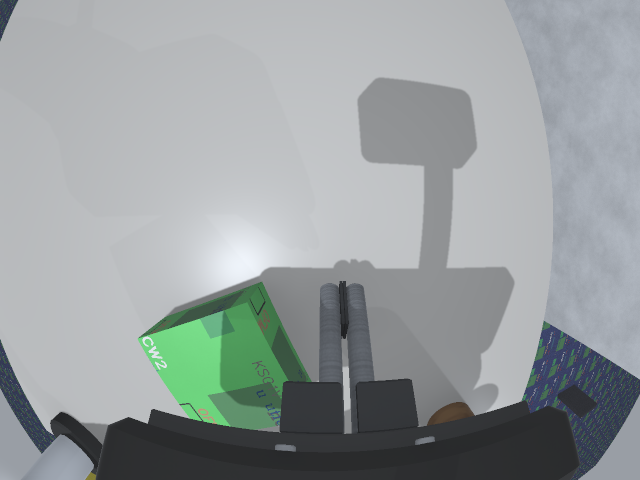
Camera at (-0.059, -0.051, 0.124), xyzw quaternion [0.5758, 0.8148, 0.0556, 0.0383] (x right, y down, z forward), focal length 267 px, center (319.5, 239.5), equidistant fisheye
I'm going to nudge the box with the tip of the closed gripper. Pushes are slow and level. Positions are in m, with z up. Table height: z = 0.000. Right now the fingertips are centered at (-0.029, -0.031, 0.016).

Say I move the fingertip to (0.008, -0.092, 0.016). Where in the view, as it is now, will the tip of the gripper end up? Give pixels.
(190, 313)

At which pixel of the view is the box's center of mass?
(228, 367)

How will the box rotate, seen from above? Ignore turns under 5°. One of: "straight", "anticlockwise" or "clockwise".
anticlockwise

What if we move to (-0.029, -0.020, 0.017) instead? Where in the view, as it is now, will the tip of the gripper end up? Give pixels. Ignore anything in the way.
(365, 297)
